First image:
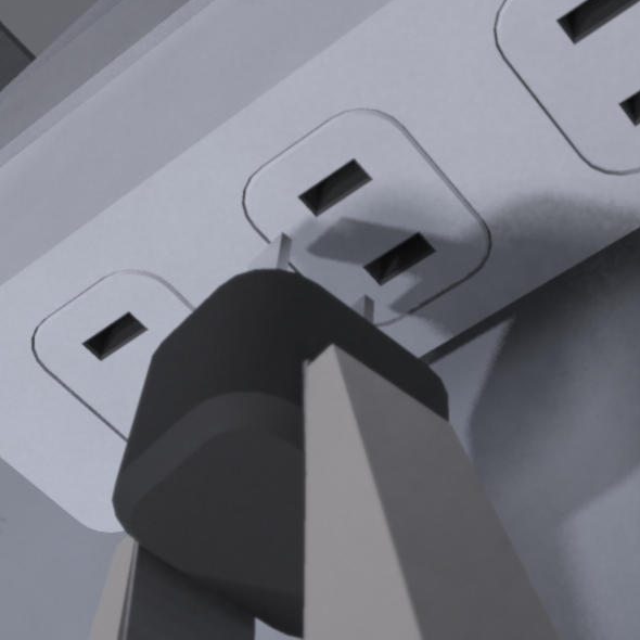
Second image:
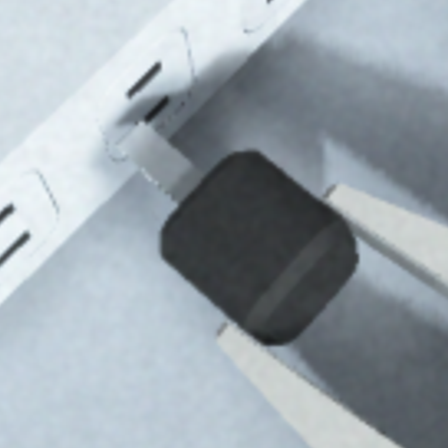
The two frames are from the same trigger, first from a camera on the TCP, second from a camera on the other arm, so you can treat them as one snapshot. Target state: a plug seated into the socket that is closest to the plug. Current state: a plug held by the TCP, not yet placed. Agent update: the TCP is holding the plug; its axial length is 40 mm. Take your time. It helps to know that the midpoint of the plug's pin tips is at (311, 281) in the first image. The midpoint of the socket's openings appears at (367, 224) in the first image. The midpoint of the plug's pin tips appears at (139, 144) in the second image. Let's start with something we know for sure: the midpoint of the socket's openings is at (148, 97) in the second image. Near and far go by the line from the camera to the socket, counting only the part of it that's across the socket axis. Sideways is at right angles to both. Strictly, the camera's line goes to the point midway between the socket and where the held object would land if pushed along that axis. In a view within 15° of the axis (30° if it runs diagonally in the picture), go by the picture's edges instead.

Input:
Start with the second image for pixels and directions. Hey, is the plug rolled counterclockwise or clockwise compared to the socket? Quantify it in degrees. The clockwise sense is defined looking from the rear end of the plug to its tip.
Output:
counterclockwise, 11 deg
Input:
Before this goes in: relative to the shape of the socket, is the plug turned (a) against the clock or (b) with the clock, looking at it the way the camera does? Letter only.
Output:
a
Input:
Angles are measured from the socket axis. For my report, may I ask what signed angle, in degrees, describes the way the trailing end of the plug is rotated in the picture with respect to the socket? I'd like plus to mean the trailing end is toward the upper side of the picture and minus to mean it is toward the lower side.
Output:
-2°
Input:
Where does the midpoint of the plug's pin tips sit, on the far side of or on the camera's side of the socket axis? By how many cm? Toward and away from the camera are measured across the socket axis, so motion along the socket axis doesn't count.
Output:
camera's side, 0.27 cm
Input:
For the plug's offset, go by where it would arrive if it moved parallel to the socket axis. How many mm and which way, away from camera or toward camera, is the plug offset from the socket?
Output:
2.7 mm toward the camera.
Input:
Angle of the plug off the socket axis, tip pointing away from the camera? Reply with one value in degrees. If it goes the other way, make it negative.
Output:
2
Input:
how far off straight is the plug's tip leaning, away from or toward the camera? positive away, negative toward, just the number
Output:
+2°
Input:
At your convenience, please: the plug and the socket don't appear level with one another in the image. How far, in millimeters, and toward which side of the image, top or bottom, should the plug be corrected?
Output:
Toward the top, 7.5 mm
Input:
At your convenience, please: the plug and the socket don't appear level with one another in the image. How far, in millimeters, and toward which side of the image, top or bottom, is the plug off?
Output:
Toward the bottom, 7.5 mm
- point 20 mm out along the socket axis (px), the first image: (371, 325)
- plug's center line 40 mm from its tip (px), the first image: (279, 537)
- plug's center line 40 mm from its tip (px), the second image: (311, 292)
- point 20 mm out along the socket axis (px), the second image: (233, 163)
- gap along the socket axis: 0.55 cm
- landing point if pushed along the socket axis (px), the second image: (116, 126)
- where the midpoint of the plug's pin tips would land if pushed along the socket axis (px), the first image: (312, 255)
